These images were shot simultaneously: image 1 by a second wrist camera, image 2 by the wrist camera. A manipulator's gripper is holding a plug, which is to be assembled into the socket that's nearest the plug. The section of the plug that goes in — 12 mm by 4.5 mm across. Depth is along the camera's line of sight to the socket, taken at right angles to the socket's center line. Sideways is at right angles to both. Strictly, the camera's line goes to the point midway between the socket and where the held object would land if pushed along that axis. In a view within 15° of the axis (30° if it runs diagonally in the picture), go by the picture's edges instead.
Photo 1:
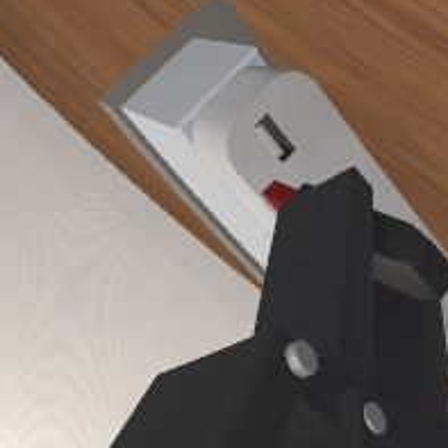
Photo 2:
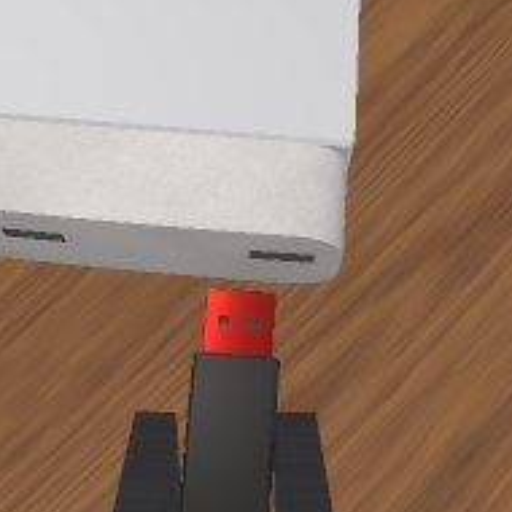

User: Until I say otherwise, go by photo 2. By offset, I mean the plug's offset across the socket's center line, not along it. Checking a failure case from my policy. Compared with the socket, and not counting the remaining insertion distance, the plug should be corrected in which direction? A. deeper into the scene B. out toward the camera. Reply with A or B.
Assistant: A

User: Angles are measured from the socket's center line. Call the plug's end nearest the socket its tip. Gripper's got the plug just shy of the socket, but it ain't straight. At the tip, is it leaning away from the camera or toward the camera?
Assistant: Away

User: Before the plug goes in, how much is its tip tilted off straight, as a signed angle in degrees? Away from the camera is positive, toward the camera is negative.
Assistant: +2°

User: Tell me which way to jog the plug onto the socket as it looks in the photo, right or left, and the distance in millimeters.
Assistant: Right, 7 millimeters

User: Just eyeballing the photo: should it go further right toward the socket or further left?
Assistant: It should go further right.
